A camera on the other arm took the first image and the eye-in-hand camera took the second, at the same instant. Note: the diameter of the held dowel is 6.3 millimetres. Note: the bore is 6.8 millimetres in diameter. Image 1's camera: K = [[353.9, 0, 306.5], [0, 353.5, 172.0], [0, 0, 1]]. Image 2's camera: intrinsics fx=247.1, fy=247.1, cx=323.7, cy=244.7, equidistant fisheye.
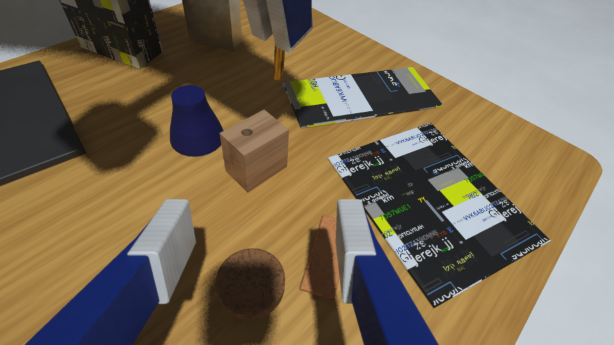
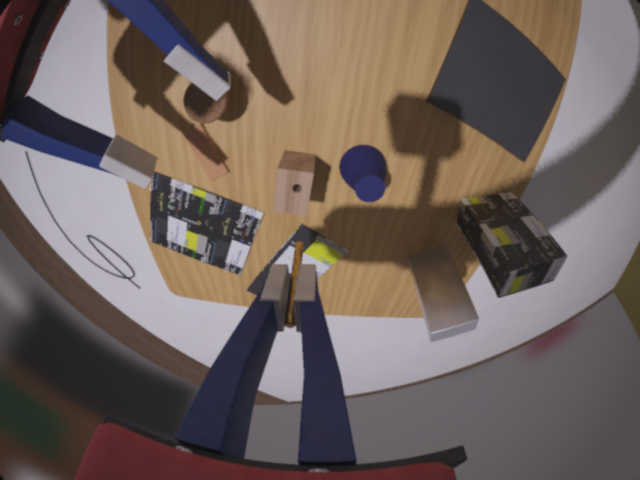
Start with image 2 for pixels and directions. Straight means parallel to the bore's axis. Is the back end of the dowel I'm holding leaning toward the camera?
No.
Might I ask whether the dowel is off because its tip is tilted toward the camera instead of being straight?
Yes
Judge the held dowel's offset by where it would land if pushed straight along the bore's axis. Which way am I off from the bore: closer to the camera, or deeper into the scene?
Deeper into the scene.
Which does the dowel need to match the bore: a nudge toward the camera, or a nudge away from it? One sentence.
It needs a nudge toward the camera.
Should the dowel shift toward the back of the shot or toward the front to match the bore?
Toward the front
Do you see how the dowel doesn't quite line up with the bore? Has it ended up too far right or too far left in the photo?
It's ended up too far right.
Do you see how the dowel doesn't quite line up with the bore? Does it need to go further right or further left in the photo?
It needs to go further left.
